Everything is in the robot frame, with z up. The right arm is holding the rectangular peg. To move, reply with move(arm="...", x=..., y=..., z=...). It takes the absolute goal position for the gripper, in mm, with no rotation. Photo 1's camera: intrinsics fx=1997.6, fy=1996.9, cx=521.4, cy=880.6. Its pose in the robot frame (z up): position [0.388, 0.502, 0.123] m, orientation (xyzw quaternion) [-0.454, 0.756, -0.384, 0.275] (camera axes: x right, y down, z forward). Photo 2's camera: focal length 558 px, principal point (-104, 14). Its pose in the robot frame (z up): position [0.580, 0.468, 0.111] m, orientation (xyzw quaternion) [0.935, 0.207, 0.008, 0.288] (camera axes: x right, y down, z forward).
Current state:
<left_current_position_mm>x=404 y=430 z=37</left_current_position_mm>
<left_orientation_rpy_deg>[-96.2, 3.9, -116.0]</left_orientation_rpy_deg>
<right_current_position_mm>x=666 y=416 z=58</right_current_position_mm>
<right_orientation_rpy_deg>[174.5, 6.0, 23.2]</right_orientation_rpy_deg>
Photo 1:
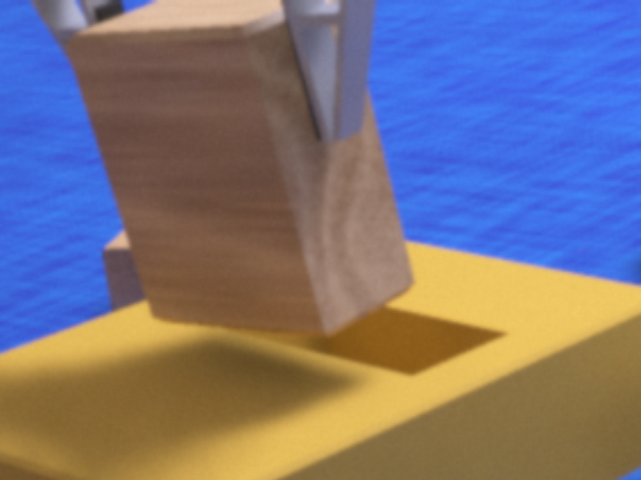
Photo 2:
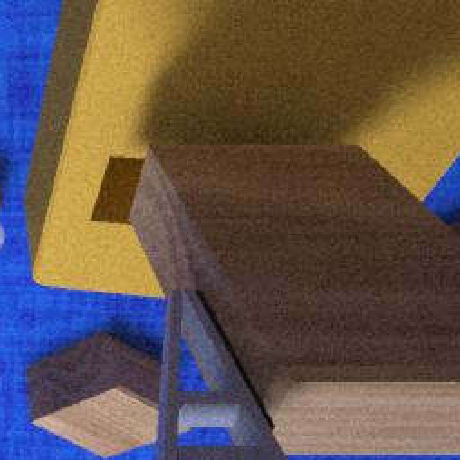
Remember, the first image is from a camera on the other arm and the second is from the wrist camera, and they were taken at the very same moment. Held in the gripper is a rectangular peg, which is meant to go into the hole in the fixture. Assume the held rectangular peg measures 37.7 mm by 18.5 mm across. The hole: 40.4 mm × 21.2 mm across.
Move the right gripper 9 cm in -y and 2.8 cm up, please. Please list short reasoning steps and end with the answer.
Now at x=666 y=416 z=58
Move by x=0 y=-90 z=28
x: 666 + 0 = 666
y: 416 - 90 = 326
z: 58 + 28 = 86
=> move(arm="right", x=666, y=326, z=86)

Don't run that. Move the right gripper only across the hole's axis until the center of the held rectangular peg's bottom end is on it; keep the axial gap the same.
move(arm="right", x=672, y=402, z=58)
